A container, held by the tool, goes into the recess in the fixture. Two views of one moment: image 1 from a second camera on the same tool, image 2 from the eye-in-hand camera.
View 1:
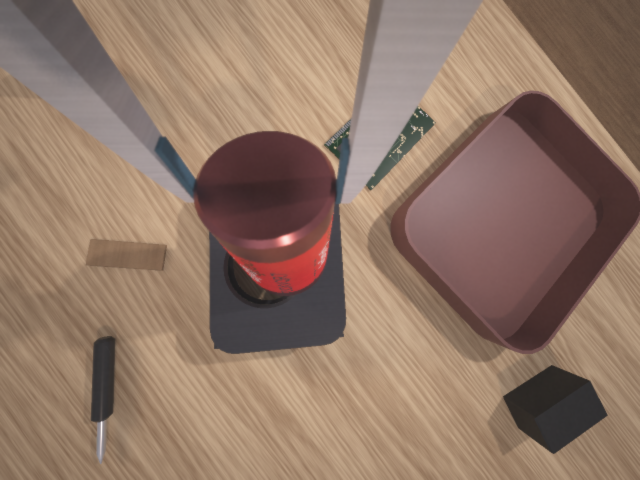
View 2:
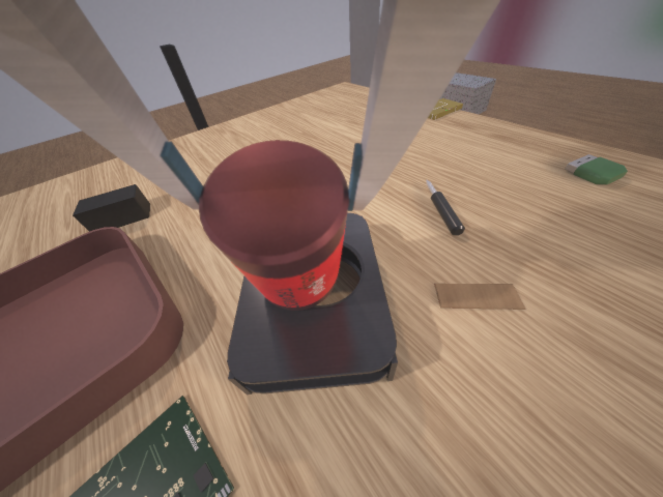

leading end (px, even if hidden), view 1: [287, 257]
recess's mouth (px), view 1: [266, 265]
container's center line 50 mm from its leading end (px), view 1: [277, 221]
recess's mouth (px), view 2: [322, 269]
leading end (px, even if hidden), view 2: [297, 269]
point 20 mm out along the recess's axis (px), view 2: [318, 248]
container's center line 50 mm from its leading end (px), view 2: [287, 234]
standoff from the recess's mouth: 7.9 mm
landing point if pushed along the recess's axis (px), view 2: [300, 277]
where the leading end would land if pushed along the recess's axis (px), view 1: [287, 257]
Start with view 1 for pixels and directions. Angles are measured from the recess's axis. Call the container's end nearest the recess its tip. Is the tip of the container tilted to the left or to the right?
The tip is tilted to the right.
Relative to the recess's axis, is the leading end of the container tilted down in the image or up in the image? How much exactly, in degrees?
down, 19°
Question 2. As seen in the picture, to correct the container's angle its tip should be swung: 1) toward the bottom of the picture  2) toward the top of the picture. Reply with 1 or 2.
2
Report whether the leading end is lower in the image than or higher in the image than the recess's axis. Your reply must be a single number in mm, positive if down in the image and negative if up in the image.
-5.7
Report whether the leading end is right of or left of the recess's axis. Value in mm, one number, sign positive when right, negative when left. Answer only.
+14.1
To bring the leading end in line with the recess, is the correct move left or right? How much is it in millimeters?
left, 14.1 mm
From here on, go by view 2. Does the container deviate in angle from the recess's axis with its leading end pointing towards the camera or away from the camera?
away
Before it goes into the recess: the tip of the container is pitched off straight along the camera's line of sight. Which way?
Away from the lens
